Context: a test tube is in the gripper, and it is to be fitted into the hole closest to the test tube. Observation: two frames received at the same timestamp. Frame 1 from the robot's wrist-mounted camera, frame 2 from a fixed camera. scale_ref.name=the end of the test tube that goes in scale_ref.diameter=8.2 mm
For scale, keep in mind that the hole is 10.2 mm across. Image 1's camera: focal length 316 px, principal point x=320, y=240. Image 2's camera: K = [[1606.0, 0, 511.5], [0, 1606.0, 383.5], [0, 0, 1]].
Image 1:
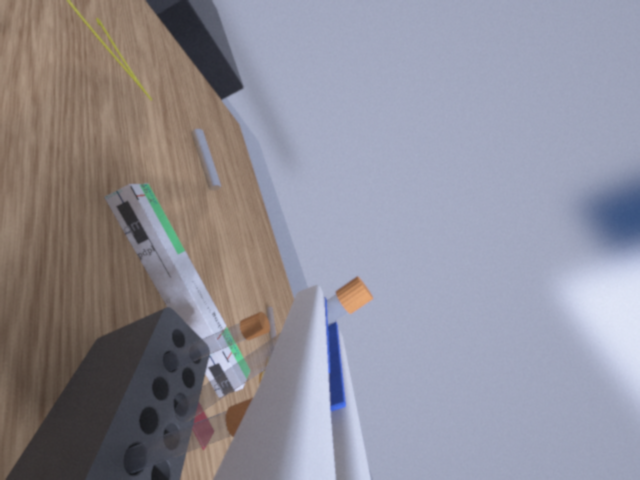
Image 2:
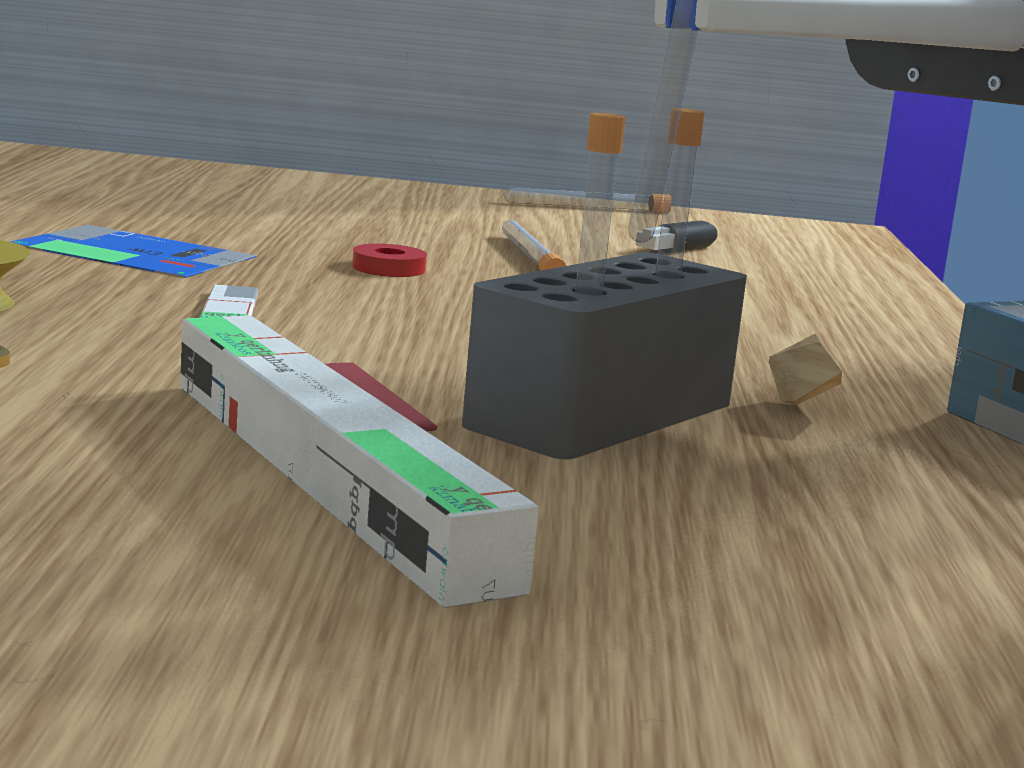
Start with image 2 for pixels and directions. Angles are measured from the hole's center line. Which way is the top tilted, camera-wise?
Toward the camera.
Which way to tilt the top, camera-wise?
Away from the camera.
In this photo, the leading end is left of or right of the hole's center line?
left
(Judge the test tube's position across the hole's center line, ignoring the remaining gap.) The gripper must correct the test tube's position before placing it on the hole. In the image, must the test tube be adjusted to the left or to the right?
To the right
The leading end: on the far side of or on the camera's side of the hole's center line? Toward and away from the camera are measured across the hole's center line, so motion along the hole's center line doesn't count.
far side
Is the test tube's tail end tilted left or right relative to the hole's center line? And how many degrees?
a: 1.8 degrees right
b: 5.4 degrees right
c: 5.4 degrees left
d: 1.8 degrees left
b
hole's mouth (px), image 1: x=149, y=419
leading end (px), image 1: x=178, y=415
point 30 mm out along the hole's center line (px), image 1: x=213, y=394
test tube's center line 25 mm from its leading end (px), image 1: x=225, y=383
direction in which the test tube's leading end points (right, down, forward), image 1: [-0.80, 0.58, 0.12]
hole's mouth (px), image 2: x=643, y=279
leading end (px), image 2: x=638, y=241
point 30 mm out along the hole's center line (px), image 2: x=654, y=183
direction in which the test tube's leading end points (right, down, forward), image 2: [-0.16, 0.88, 0.45]
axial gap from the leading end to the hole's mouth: 0.011 m
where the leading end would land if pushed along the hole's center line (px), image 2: x=634, y=277
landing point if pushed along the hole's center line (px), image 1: x=155, y=424
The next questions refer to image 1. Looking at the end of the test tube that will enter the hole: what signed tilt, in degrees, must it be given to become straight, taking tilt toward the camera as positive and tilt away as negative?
3.9°
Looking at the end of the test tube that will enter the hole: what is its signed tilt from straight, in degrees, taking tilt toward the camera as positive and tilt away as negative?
-3.9°
